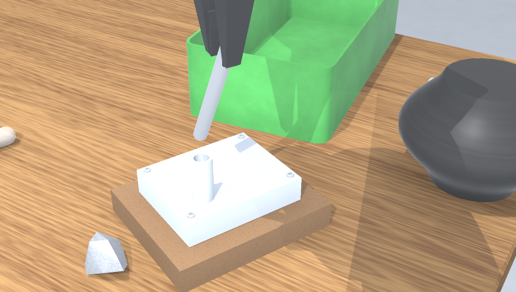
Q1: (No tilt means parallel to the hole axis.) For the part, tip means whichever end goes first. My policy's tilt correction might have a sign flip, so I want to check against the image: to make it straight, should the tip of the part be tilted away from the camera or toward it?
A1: The tip should be tilted toward the camera.
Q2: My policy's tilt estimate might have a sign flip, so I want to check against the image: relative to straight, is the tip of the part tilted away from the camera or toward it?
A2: The tip is tilted away from the camera.
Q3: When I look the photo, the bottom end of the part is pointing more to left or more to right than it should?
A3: left
